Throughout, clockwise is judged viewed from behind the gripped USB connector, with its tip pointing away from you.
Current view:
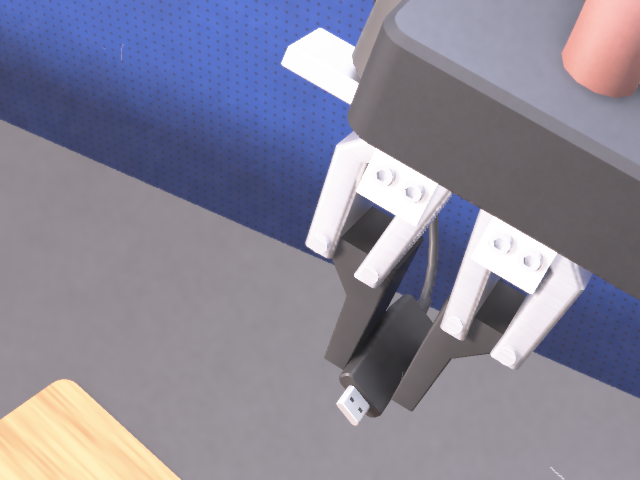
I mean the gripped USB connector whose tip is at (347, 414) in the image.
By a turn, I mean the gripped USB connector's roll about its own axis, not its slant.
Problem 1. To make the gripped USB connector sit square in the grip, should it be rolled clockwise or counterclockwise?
Clockwise
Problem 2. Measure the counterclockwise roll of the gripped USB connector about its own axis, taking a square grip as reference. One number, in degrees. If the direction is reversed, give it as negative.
30
